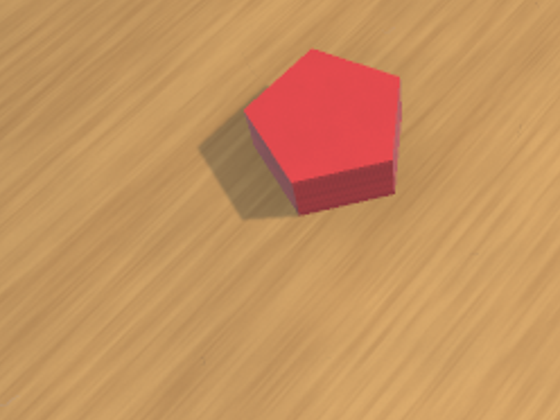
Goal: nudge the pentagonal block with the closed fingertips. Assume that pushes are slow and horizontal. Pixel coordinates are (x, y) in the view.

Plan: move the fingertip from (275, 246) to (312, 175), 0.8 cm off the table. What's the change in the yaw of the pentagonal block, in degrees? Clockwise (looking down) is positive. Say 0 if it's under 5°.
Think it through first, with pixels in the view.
In the view, it goes mostly up.
The center of mass is at (331, 132). Projected to the push's height, it's at (332, 138).
The push's line passes through the center of mass.
Pushing up, through the center of mass, slides it with almost no turn.
Answer: 0
